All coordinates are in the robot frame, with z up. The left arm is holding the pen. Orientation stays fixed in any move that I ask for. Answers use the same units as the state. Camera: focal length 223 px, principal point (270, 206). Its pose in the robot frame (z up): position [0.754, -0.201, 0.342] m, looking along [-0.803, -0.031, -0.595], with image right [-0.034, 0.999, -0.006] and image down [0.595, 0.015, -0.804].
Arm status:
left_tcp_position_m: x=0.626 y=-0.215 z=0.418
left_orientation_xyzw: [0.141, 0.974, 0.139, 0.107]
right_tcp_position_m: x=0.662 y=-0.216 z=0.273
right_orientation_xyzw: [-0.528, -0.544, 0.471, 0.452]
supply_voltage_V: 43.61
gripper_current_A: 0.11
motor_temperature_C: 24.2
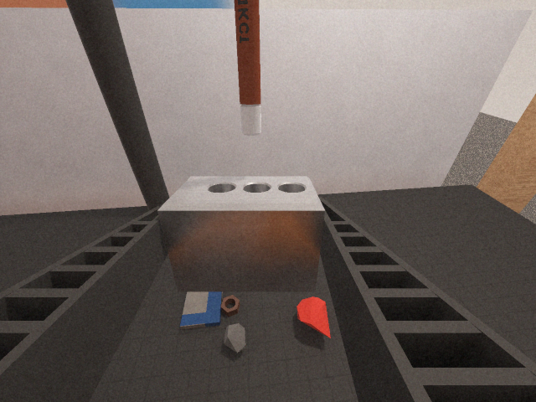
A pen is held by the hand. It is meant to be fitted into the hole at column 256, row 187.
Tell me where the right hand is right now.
x=0.662 y=-0.216 z=0.273
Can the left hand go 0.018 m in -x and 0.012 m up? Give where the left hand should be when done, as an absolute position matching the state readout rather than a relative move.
x=0.608 y=-0.215 z=0.430
